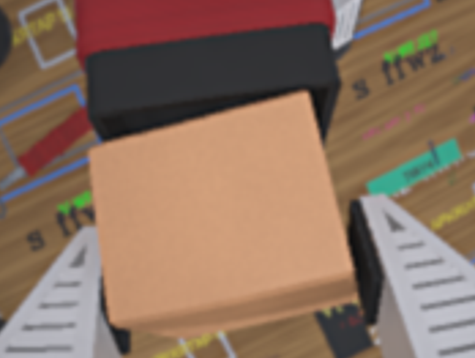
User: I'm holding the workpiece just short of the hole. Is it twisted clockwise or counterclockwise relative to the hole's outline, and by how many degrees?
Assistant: Counterclockwise, 10 degrees.
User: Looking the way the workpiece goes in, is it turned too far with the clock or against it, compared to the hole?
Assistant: Against it
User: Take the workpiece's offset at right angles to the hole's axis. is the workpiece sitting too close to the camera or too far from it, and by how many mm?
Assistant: too close to the camera, 5.2 mm
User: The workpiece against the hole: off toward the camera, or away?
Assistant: toward the camera
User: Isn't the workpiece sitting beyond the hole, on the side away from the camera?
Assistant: No
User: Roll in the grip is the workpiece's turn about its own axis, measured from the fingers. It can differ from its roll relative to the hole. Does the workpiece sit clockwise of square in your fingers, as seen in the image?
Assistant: No
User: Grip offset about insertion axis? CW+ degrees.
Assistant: -11°
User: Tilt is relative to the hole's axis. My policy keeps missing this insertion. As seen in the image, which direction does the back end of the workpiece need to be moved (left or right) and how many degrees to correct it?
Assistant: Left, 3 degrees
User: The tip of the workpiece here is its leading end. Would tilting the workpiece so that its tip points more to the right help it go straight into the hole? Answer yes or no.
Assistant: yes
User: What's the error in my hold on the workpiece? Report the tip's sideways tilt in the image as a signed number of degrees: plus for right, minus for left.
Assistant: -3°
